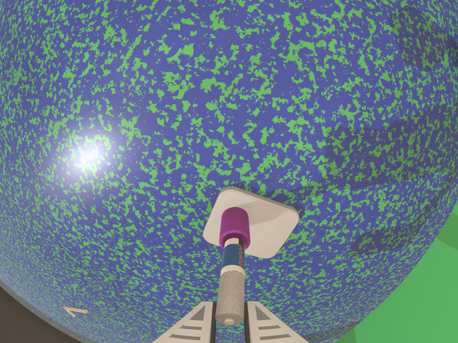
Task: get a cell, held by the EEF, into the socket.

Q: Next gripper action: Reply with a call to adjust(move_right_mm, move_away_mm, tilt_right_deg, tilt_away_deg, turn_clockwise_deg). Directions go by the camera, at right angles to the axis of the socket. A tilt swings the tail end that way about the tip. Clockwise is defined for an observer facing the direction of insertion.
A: adjust(0.0, -0.3, 2, 2, 0)
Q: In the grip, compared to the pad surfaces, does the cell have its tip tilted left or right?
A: Right
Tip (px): (234, 245)
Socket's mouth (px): (234, 242)
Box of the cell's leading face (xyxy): [224, 237, 244, 252]
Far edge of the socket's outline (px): (234, 250)
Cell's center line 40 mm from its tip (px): (230, 311)
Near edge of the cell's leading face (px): (234, 237)
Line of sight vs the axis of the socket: 42°
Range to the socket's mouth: 11.1 cm
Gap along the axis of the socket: 1.8 mm
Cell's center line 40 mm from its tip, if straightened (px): (233, 313)
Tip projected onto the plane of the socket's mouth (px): (234, 243)
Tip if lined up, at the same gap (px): (234, 244)
